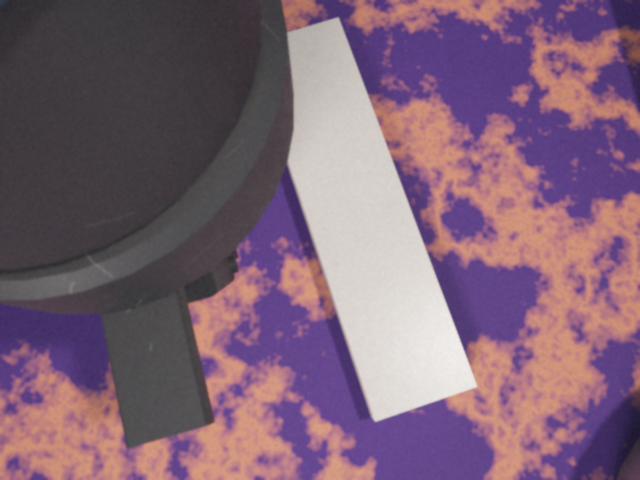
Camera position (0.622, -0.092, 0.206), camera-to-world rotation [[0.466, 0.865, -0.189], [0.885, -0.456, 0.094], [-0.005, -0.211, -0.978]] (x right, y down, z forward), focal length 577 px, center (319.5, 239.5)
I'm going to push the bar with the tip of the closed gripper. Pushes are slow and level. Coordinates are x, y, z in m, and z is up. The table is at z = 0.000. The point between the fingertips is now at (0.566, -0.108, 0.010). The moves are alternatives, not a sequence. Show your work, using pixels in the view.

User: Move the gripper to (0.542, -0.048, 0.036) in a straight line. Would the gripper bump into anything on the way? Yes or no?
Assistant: Path of the gripper's tip: (208, 239) to (329, 73)
Height above the table: 0.010 m to 0.036 m
Nothing is in the way.
Answer: No

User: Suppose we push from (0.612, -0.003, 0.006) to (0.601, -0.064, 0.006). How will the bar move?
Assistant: Center of mass: (354, 209)
Path: (530, 219) to (366, 272)
Looking along the push, its line passes 0.023 m left of the center of mass.
Pushing on the left turns it clockwise.
Answer: It slides, and turns clockwise by about 20° (seen from above).

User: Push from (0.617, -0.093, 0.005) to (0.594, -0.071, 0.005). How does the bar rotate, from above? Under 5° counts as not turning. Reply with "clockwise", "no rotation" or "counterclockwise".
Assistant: Center of mass: (354, 209)
Path: (313, 352) to (340, 263)
Looking along the push, its line passes 0.001 m right of the center of mass.
The fingertip meets that side 55° from head-on, so it slides along it, and the force ends up right of the center of mass.
That turns it counterclockwise.
Answer: counterclockwise

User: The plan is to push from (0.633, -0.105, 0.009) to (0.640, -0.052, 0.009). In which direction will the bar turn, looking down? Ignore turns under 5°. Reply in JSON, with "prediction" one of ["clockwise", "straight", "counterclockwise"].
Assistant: Center of mass: (354, 209)
Path: (306, 413) to (455, 356)
Looking along the push, its line passes 0.060 m right of the center of mass.
Pushing on the right turns it counterclockwise.
Answer: {"prediction": "counterclockwise"}

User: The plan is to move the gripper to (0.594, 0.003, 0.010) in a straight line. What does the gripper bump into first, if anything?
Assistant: Path of the gripper's tip: (208, 239) to (523, 166)
Height above the table: 0.010 m to 0.010 m
After 0.027 m, a finger hits the bar at (298, 188).
Answer: The bar
